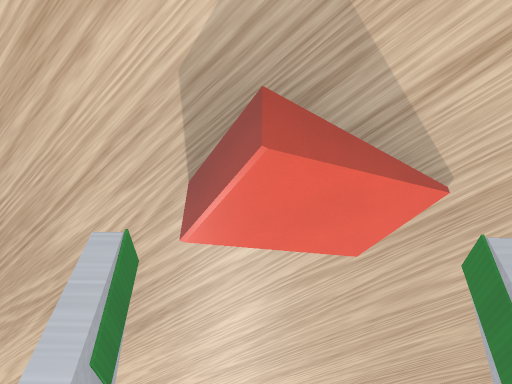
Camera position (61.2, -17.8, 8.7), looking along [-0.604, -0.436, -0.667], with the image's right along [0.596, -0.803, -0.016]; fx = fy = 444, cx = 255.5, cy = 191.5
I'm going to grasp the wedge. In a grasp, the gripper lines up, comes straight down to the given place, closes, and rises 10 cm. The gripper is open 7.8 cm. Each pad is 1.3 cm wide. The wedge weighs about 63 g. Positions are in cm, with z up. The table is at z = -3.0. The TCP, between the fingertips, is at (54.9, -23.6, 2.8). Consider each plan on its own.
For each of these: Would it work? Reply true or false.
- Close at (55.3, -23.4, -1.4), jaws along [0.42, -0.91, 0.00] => false
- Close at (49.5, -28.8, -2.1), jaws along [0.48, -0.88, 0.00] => false
